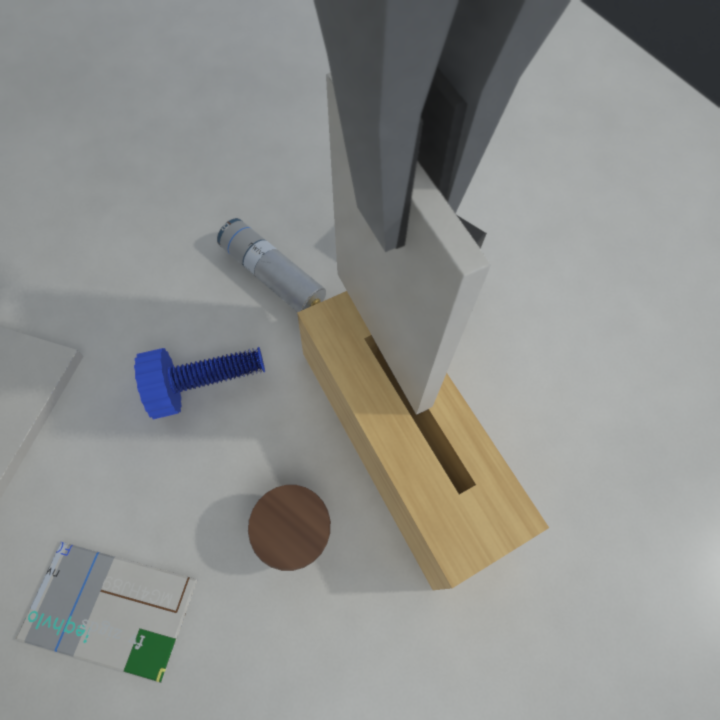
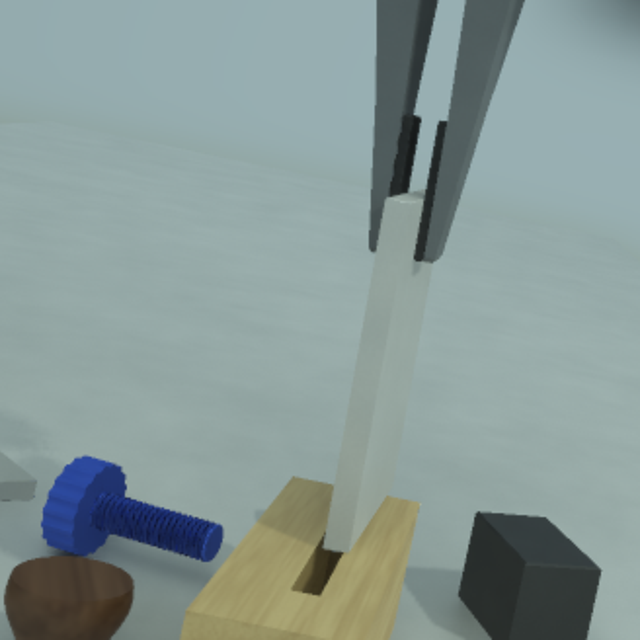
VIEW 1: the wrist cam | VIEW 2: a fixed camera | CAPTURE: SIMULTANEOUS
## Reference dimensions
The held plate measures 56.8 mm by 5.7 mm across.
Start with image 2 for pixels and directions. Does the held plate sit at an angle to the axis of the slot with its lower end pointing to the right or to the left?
Right

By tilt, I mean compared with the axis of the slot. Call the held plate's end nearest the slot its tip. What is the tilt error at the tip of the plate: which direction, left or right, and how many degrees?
Right, 2°

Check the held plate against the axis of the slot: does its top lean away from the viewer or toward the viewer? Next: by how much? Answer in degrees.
0°

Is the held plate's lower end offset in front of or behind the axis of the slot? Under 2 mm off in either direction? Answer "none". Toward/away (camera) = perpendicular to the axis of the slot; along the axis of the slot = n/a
Behind

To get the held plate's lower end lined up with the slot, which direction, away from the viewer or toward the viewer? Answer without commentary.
Toward

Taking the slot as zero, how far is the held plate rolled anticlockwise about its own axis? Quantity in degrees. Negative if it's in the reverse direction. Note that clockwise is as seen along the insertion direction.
-2
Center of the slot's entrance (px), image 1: (416, 407)
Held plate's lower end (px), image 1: (382, 336)
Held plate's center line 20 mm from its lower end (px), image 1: (385, 306)
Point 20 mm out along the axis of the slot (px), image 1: (426, 383)
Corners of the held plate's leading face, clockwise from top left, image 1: (337, 274), (352, 268), (432, 407), (416, 414)
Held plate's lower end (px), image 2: (360, 515)
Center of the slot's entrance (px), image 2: (330, 548)
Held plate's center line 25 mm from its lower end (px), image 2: (379, 413)
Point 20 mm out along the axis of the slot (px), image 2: (349, 459)
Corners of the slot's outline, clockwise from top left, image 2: (339, 509), (364, 514), (320, 596), (290, 590)
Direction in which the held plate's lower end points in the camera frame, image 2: [-0.18, 0.98, 0.02]
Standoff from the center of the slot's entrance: 0.3 mm
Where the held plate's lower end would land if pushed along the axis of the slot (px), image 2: (360, 516)
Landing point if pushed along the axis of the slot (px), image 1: (382, 337)
